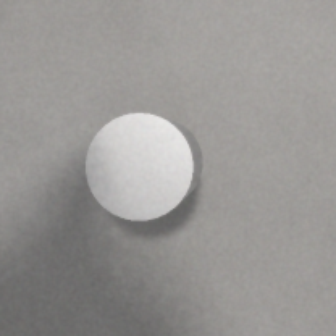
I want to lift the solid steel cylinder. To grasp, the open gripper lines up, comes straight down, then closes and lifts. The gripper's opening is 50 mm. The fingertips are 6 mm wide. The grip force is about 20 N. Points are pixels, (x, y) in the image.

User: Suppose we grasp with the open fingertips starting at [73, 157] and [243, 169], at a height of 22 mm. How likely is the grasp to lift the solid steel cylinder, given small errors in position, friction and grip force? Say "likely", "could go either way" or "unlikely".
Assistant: likely
